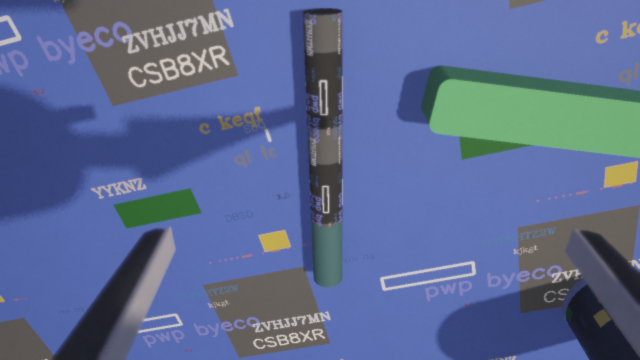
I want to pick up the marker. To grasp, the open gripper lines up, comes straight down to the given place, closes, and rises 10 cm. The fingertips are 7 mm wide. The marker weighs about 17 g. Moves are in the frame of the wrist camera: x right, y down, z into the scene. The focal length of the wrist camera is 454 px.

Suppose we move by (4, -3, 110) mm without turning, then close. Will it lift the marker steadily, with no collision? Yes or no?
No

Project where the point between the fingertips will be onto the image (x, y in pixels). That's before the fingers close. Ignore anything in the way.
(352, 202)

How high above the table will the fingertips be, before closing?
21 mm

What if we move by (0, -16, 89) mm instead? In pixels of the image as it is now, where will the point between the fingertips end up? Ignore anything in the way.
(346, 172)

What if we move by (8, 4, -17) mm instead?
(424, 272)

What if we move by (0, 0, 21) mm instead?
(361, 228)

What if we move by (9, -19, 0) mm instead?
(410, 153)
